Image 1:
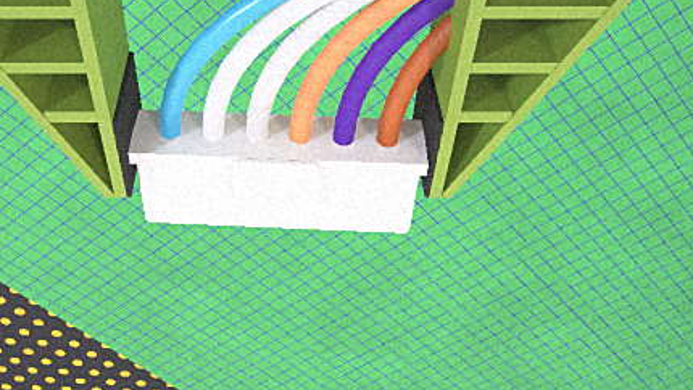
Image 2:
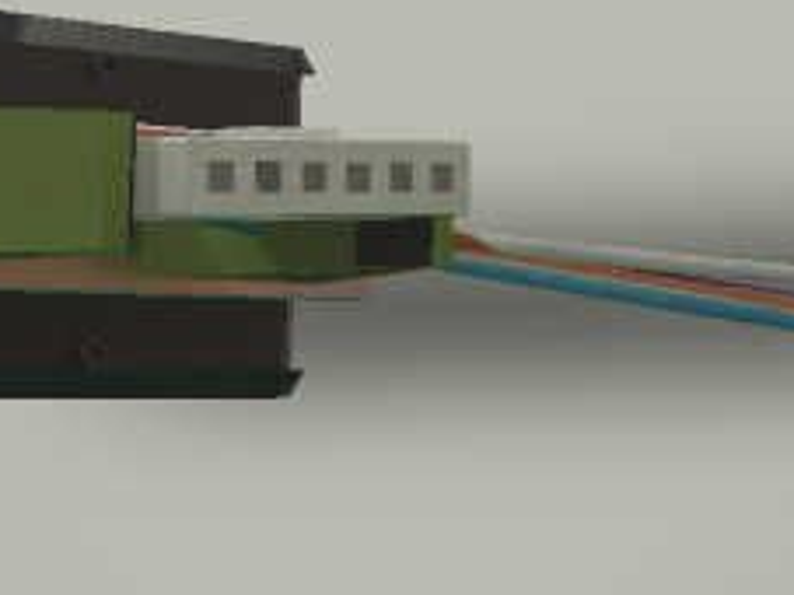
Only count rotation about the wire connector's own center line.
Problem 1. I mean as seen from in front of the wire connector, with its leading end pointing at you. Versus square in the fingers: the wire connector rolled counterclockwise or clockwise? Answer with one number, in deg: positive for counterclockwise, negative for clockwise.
+3
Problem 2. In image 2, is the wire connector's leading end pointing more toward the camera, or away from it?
toward
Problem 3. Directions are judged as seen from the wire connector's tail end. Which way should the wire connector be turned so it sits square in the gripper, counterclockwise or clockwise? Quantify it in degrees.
3 deg counterclockwise
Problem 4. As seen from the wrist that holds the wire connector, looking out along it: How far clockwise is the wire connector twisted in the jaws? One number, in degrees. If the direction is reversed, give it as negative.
+3
